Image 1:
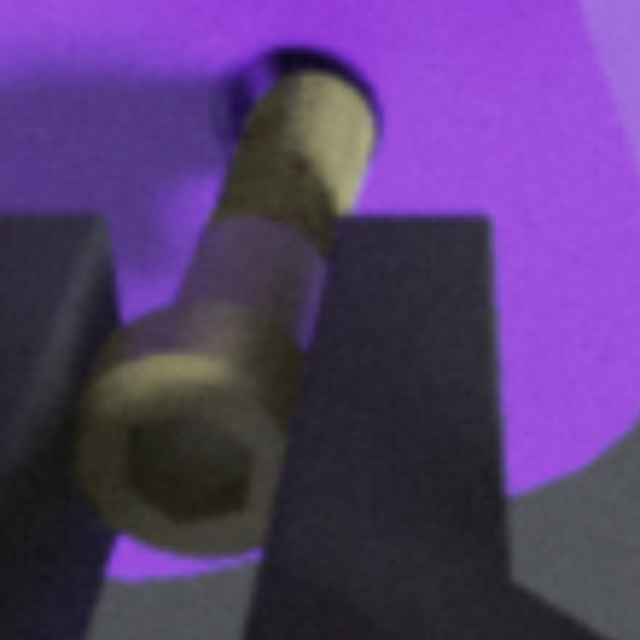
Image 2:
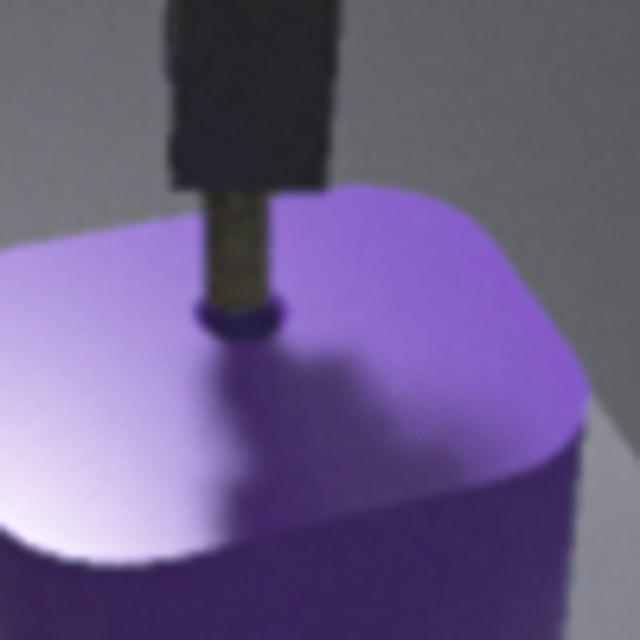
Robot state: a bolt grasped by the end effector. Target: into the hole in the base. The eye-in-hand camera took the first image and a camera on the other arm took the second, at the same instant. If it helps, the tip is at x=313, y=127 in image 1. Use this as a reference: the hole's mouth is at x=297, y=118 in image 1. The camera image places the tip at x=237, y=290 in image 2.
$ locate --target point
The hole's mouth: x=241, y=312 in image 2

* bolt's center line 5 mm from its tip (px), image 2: x=236, y=244
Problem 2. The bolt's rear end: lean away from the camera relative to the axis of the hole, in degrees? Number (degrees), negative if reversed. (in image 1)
0
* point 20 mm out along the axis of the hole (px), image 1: x=229, y=340
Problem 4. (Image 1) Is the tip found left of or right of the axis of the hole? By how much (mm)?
right, 0.9 mm
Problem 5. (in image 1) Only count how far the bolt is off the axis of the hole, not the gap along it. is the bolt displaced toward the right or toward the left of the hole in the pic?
toward the right
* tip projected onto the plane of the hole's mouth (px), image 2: x=237, y=305
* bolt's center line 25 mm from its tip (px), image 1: x=207, y=415
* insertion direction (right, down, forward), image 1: [0.00, -0.53, 0.85]
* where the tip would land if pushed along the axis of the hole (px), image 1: x=318, y=112
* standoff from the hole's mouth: 1.6 mm
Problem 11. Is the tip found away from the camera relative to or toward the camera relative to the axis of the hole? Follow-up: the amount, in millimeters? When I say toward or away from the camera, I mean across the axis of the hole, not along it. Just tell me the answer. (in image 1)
toward, 0.6 mm
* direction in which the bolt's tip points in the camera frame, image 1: [0.03, -0.52, 0.85]
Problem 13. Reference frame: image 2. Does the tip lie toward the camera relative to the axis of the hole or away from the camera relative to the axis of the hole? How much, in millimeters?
away, 1.0 mm
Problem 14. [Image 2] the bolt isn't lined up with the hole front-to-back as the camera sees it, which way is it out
back, away from the camera
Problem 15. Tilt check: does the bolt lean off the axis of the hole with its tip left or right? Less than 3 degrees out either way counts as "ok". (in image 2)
ok
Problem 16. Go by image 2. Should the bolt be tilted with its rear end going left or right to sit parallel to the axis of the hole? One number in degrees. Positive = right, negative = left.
1
